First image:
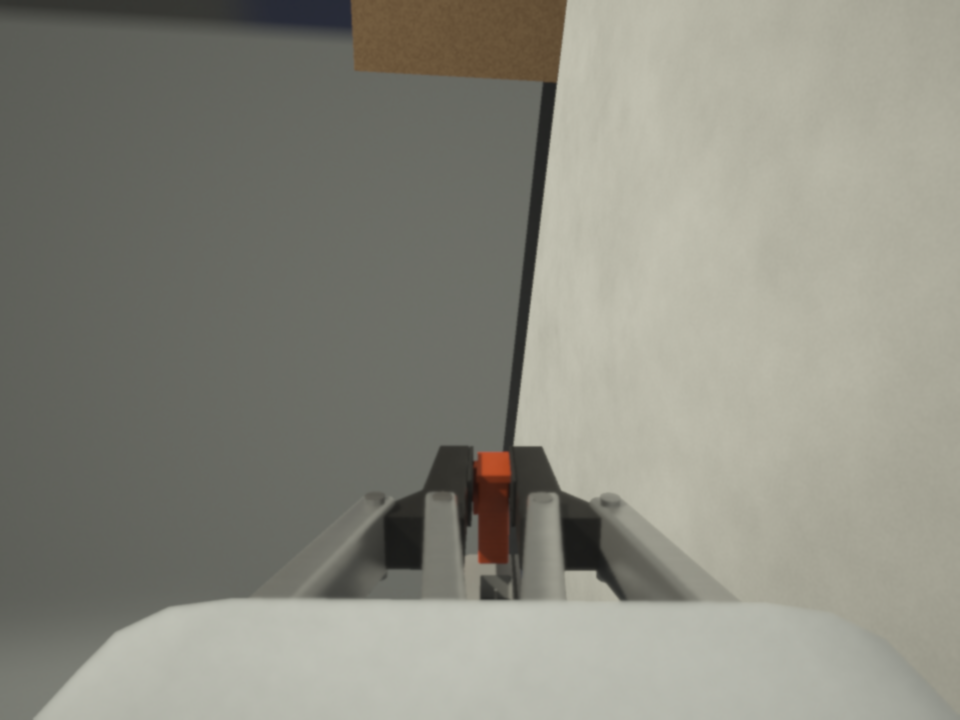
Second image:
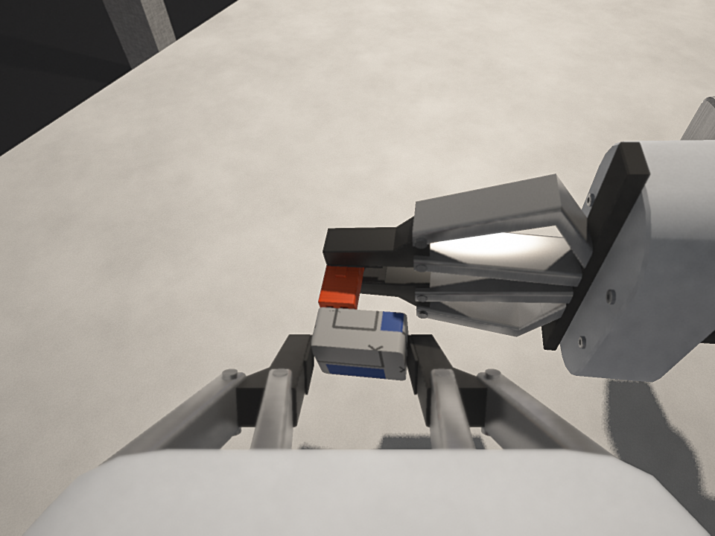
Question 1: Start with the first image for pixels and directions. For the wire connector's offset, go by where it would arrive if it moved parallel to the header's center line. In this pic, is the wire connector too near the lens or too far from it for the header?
Too far
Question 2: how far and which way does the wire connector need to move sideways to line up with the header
1 mm right
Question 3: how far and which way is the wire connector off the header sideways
1 mm left
